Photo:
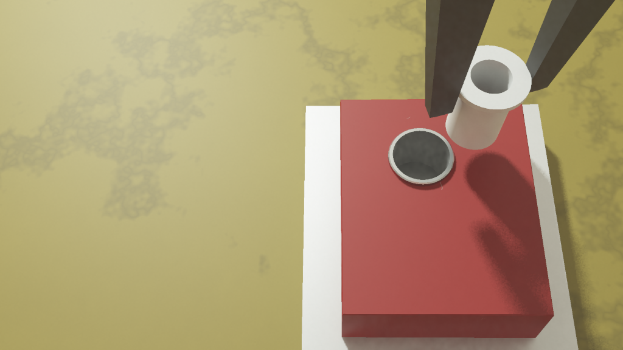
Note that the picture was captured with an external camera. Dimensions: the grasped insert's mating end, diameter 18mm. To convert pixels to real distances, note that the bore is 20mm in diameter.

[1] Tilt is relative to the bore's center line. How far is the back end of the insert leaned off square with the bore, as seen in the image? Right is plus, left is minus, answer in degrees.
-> 3°

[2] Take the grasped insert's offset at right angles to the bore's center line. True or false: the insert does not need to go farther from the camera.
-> True

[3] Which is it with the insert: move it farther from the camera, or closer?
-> Move it closer to the camera, 9 mm.

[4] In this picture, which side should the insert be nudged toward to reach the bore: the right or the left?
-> It should be nudged toward the left.
